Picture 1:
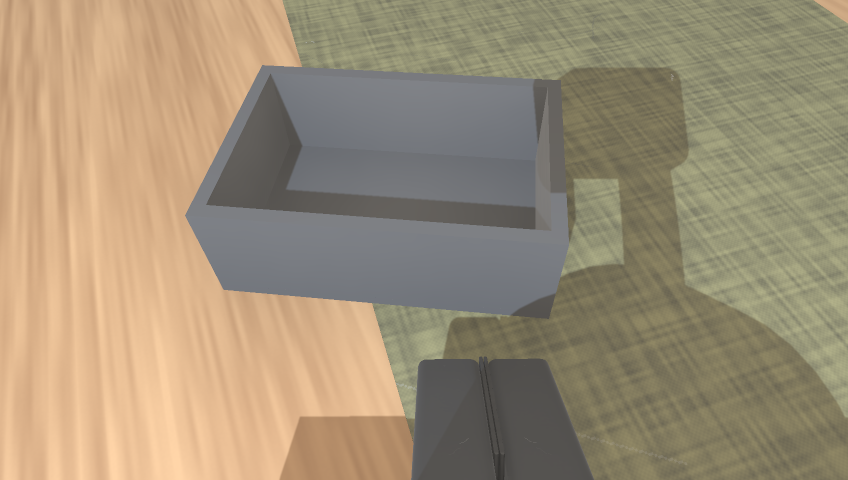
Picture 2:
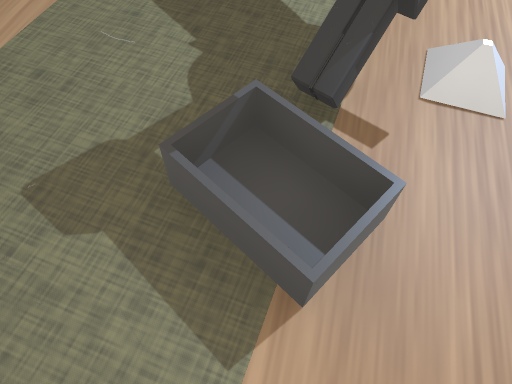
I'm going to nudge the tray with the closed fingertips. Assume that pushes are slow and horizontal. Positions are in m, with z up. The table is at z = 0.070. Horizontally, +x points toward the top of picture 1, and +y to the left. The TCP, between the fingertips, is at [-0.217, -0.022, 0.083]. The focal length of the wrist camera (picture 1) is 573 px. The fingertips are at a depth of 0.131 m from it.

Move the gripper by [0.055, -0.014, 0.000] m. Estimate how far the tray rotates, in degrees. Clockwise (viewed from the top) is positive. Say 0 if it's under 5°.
-26

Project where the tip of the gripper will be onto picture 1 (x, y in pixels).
[518, 219]

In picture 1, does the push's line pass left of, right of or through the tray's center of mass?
Right of it
